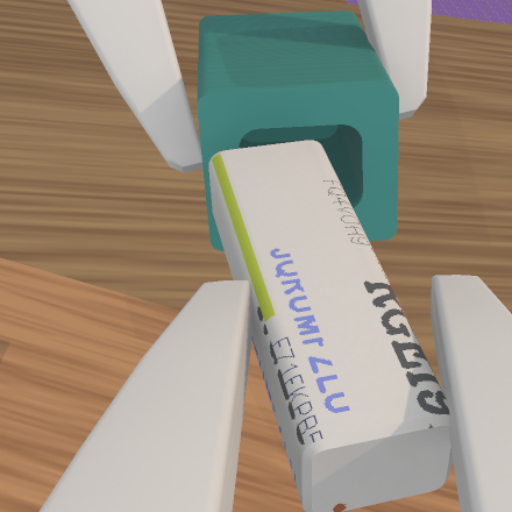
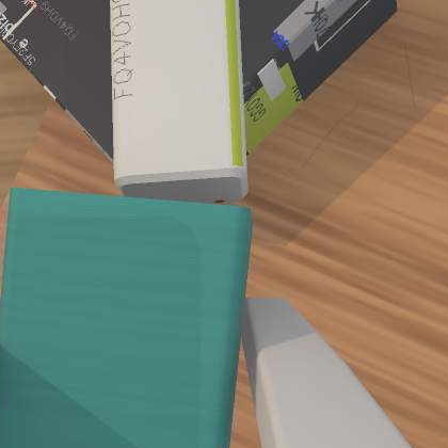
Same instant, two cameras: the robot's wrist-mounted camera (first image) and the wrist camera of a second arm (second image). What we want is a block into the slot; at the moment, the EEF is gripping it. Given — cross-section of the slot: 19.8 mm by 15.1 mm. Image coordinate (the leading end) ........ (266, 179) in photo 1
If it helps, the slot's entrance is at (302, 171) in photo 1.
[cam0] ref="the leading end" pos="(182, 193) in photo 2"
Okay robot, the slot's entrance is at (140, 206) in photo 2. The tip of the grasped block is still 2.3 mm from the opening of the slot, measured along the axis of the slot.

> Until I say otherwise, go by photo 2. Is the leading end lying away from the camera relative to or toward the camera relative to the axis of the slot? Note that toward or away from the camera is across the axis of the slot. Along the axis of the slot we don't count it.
toward

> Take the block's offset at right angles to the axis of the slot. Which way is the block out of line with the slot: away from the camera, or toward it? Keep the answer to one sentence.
It is out of line toward the camera.

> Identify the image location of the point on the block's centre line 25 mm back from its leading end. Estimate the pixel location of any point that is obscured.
(176, 28)

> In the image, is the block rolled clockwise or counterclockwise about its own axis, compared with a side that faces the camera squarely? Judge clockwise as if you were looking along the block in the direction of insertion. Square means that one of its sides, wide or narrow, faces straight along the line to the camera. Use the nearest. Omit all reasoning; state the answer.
clockwise

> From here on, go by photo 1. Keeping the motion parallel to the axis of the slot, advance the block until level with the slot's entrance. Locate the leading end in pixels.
(266, 173)

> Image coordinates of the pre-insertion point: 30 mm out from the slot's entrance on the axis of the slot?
(321, 256)

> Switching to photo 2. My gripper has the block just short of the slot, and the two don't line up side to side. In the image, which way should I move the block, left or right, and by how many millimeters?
Left, 5.8 mm

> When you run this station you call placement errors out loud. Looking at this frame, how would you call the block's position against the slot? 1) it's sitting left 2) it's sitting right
2

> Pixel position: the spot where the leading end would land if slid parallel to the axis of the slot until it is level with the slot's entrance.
(181, 210)

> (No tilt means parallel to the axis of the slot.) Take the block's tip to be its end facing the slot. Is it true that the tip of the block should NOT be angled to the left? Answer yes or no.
no

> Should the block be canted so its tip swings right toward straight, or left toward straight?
Left

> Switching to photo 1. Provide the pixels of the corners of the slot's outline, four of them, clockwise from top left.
(237, 130), (362, 123), (363, 210), (244, 217)

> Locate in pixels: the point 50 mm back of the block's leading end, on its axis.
(355, 403)

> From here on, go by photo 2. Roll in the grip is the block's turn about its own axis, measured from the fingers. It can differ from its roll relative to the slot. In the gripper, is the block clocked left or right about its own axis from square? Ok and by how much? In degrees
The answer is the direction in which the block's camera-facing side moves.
left, 3 degrees

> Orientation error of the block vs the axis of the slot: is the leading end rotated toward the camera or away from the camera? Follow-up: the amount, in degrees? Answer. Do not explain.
toward, 12 degrees

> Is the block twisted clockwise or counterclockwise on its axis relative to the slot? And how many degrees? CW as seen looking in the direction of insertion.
0 degrees

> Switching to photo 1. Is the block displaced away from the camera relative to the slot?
No
